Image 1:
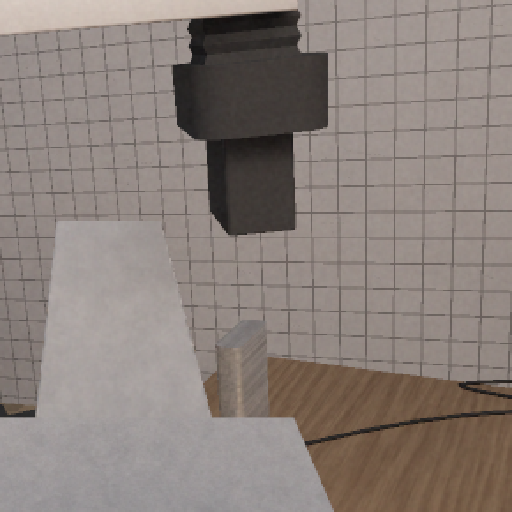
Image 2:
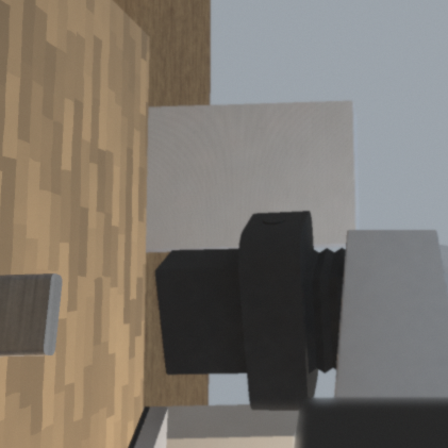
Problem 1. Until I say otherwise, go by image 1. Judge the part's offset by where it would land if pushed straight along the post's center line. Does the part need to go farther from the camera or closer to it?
Farther from the camera, by 0.9 mm.
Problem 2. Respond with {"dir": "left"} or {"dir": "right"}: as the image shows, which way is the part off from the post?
{"dir": "right"}
